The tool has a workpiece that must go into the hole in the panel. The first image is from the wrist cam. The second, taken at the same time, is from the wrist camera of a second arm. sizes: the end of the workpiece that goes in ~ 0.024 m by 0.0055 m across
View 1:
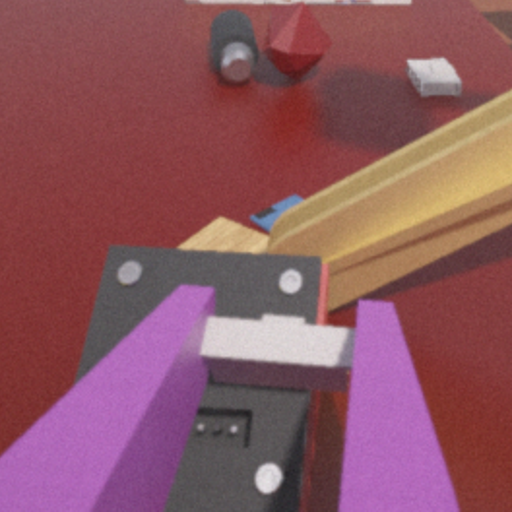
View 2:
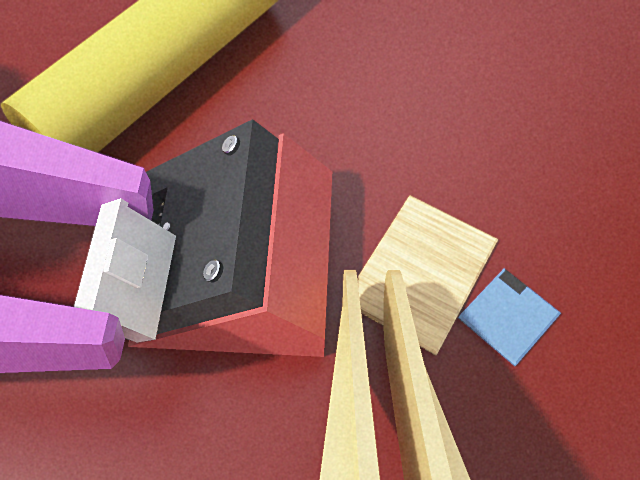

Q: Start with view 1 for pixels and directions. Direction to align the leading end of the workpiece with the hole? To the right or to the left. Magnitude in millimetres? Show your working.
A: Leading end at [283, 371], hole at [182, 425]
Gap along the axis ≈ 1.8 mm
Pushed straight in, it lands at [284, 373]
Its miss has a component of 95.4 px to the right
Scale that way ≈ 5.53 px/mm
Offset = 95.4 / 5.53 = 17.3 mm
Answer: left, 17.3 mm

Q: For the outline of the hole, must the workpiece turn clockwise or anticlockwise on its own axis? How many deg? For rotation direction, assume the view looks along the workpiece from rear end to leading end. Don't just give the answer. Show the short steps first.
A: Across its leading end, its midline runs from [218, 365] to [348, 376]
Matched to the hole, that would run from [218, 367] to [348, 374]
So it's rolled about 2° clockwise
Answer: anticlockwise, 2°

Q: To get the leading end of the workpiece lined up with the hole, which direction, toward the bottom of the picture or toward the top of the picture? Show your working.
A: Leading end at [283, 371], hole at [182, 425]
Gap along the axis ≈ 1.8 mm
Pushed straight in, it lands at [284, 373]
Its miss has a component of 53.4 px toward the top of the picture
Scale that way ≈ 6.31 px/mm
Offset = 53.4 / 6.31 = 8.5 mm
Answer: down

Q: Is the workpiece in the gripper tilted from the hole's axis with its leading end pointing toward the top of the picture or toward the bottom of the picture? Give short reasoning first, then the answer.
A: Leading end at [283, 371]
10 mm back along its center line: [281, 354]
If it were straight, that would be at [280, 359]
The difference has a component of 5.7 px toward the top of the picture
At about 6.37 px/mm, that's 5.7 / 6.37 = 0.9 mm
Its rear end leans asin(0.9 / 10) = 5° that way, so its leading end points toward the bottom of the picture
Answer: down

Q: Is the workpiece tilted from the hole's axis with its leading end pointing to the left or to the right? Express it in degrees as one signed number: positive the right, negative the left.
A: 0
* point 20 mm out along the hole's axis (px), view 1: [164, 406]
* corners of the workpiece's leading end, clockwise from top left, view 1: [221, 349], [349, 360], [346, 393], [215, 382]
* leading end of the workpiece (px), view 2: [157, 288]
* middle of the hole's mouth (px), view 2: [151, 233]
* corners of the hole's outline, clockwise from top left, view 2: [152, 193], [167, 186], [150, 277], [134, 282]
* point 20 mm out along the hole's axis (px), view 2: [79, 196]
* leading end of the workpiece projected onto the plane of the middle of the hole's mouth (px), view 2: [164, 290]

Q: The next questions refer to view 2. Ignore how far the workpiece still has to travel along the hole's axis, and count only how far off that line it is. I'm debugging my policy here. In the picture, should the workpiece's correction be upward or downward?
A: Upward

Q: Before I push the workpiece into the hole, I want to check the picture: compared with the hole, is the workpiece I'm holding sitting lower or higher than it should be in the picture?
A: lower

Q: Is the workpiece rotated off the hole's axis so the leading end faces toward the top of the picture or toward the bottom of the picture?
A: down
